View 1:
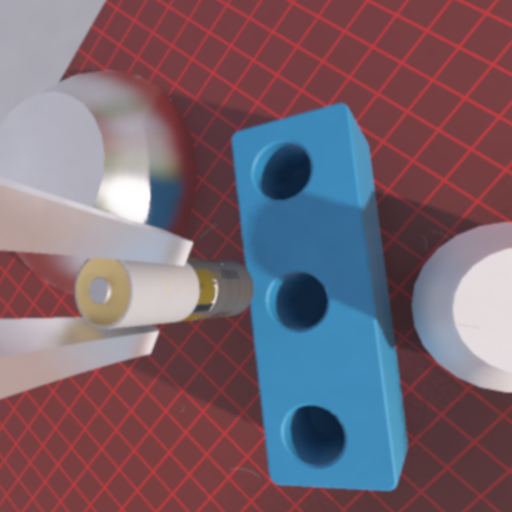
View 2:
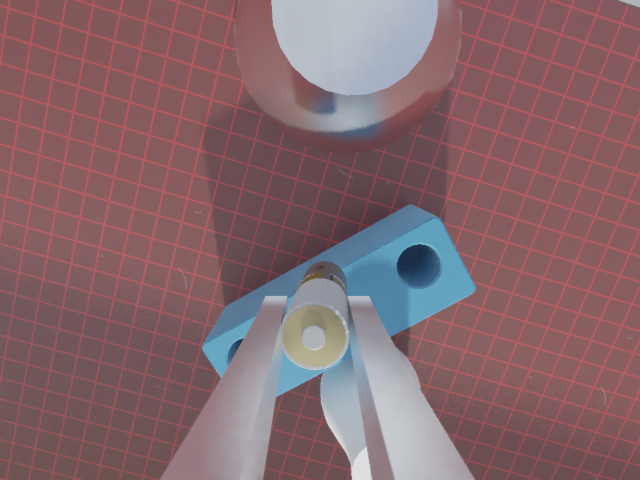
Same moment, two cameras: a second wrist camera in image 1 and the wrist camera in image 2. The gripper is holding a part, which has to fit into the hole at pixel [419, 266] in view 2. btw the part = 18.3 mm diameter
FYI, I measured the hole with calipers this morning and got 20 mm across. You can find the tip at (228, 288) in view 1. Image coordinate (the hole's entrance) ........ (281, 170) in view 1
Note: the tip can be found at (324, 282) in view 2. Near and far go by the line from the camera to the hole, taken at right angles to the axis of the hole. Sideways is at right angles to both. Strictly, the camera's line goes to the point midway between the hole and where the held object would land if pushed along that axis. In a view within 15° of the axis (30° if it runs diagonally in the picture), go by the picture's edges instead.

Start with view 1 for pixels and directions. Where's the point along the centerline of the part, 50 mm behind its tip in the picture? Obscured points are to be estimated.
(140, 289)
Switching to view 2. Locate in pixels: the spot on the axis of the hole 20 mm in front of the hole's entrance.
(431, 279)
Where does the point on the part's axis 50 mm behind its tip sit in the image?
(317, 318)
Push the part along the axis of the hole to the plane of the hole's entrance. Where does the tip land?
(324, 273)
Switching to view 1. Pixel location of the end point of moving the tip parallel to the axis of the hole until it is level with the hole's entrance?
(243, 289)
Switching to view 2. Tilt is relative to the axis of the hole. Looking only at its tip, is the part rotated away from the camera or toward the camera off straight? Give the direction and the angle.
Away from the camera, 6°
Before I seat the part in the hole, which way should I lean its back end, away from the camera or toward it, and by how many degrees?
Away from the camera, by 6 degrees.
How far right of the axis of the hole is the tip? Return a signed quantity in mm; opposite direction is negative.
-40
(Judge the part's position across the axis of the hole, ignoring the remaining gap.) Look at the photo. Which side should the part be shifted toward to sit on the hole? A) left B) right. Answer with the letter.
B
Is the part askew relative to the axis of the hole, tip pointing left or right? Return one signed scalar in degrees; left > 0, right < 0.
-1
